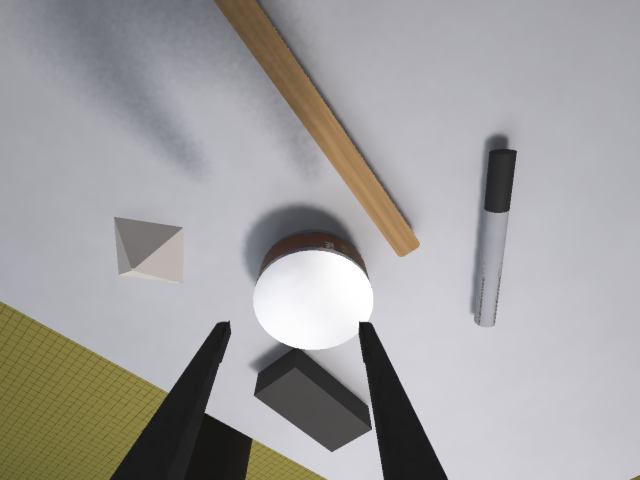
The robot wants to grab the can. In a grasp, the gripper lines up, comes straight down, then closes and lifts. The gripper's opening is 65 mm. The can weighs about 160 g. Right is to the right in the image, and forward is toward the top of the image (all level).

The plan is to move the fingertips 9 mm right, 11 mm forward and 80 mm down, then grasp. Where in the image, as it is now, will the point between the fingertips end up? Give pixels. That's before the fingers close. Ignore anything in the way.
(313, 240)

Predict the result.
It slips out as the fingers close.

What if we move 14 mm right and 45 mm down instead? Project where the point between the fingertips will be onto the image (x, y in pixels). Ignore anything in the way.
(320, 279)

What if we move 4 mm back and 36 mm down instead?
(298, 292)

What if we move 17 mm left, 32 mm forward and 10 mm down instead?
(260, 263)

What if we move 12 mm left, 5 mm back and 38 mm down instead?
(279, 292)

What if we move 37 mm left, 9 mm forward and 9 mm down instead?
(223, 302)

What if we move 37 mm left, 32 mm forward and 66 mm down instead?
(241, 220)

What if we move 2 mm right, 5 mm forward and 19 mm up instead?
(296, 345)

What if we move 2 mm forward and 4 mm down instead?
(295, 318)
